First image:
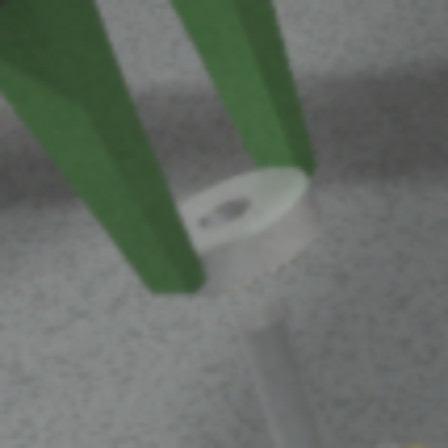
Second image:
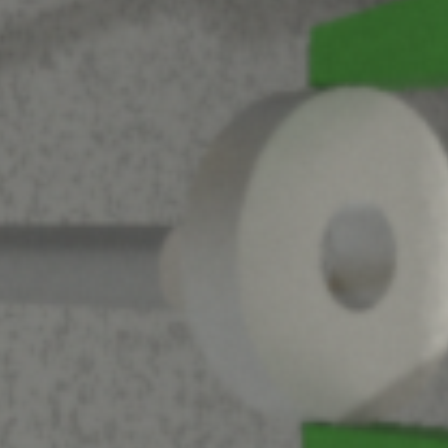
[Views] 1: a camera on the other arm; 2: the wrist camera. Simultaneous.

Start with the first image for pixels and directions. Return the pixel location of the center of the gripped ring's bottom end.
[245, 250]
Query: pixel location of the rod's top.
[259, 316]
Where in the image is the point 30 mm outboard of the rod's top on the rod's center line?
[197, 113]
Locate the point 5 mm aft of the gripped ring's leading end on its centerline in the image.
[227, 217]
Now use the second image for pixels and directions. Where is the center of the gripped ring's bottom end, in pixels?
[297, 254]
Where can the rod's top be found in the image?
[183, 268]
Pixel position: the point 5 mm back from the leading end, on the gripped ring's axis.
[352, 255]
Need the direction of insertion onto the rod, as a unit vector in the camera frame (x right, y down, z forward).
[-0.76, -0.01, 0.65]
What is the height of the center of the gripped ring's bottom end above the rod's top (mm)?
9.4 mm
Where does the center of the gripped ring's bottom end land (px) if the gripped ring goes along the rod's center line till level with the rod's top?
[183, 252]
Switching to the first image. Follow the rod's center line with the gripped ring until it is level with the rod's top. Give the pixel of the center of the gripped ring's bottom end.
[263, 311]
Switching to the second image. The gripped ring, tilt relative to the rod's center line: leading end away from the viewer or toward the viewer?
Away
